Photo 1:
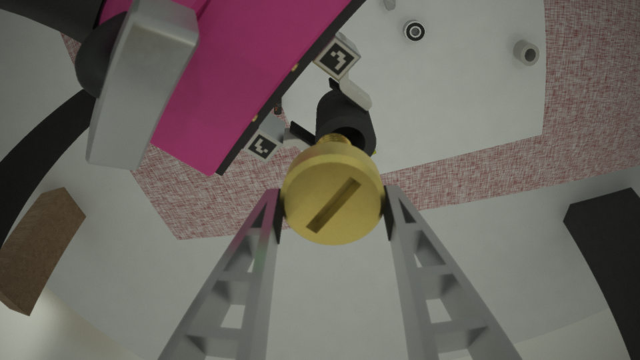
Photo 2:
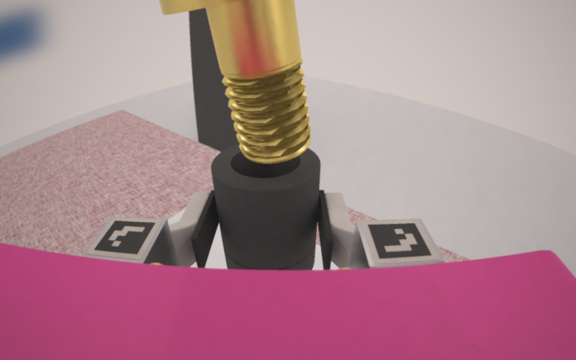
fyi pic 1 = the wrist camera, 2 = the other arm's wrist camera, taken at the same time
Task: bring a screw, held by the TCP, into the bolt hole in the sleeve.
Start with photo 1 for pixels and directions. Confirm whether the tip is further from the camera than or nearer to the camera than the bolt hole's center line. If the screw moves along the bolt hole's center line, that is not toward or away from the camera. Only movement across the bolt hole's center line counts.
Nearer
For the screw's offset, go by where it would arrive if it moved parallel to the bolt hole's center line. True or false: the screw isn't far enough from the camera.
True
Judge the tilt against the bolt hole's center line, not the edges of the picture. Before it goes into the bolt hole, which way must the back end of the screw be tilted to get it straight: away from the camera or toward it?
The back end must be tilted 11.8° away from the camera.
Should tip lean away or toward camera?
toward
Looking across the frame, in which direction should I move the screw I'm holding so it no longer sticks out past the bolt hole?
To the right.
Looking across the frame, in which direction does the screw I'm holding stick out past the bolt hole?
To the left.
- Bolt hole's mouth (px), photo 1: (345, 144)
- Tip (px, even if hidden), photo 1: (333, 150)
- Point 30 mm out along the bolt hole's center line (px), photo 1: (349, 178)
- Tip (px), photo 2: (276, 143)
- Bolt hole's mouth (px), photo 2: (265, 160)
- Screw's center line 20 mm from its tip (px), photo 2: (263, 75)
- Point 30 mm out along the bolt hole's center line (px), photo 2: (262, 60)
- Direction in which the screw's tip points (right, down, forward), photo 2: [0.13, 0.77, 0.63]
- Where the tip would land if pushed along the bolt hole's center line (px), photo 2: (276, 169)
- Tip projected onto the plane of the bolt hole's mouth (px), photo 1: (333, 142)
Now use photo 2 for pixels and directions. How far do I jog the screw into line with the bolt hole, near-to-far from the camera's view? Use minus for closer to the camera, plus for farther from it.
+6 mm
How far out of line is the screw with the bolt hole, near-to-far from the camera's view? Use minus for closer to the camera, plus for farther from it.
-6 mm
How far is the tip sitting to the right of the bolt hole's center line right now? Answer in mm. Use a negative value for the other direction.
+3
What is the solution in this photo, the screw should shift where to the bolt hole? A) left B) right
A
